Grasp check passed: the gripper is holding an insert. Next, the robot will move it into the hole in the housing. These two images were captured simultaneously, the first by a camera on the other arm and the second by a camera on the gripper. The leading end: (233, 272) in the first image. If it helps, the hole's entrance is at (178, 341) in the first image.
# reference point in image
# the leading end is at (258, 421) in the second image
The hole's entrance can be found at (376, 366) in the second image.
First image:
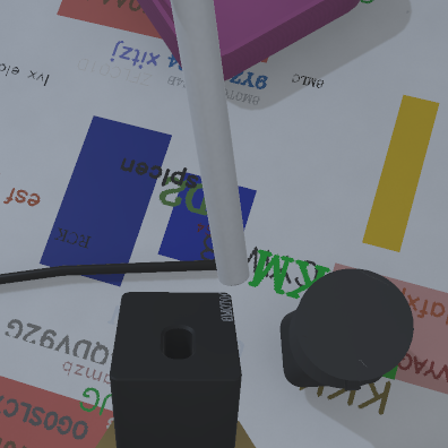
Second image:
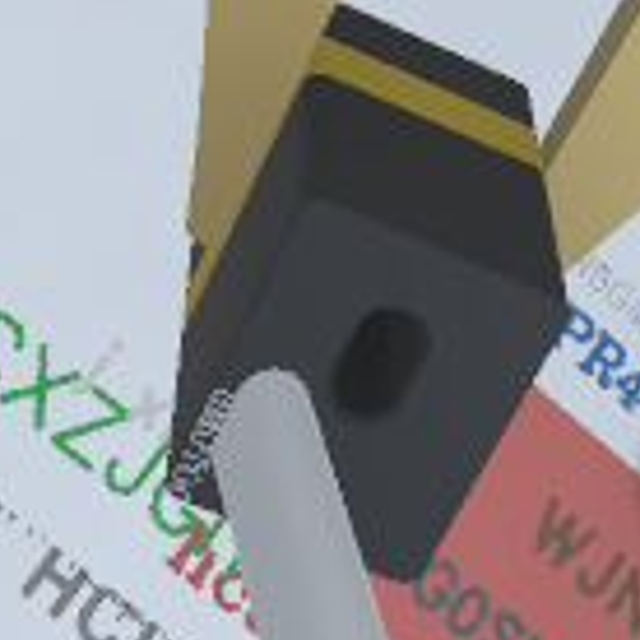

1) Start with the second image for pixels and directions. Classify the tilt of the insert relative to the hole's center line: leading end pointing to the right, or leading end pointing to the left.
Left
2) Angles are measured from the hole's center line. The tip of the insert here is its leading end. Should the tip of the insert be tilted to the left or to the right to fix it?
The tip should be tilted to the right.
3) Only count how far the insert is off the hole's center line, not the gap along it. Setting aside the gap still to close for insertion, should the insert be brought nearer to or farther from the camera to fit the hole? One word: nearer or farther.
farther
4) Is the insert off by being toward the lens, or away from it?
Toward the lens, 3.8 mm.
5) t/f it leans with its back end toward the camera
false
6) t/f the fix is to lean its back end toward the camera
true
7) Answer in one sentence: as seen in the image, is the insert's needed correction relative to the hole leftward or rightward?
Its needed correction is rightward.
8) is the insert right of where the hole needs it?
no
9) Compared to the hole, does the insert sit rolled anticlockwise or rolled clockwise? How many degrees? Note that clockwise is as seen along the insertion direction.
Anticlockwise, 1°
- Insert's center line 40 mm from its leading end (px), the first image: (200, 59)
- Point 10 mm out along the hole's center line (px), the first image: (178, 303)
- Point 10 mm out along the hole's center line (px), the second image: (378, 419)
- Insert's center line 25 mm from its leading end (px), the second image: (309, 598)
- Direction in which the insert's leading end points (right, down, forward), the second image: [-0.21, -0.60, 0.77]
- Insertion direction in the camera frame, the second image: [-0.03, -0.55, 0.83]
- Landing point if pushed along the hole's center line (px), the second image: (262, 330)
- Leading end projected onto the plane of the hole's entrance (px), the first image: (228, 339)
